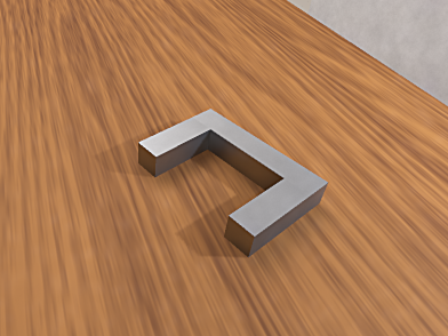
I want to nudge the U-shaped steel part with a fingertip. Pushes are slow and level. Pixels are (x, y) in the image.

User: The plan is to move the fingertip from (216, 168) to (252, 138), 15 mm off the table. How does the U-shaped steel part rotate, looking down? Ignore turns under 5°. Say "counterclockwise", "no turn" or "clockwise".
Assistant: clockwise
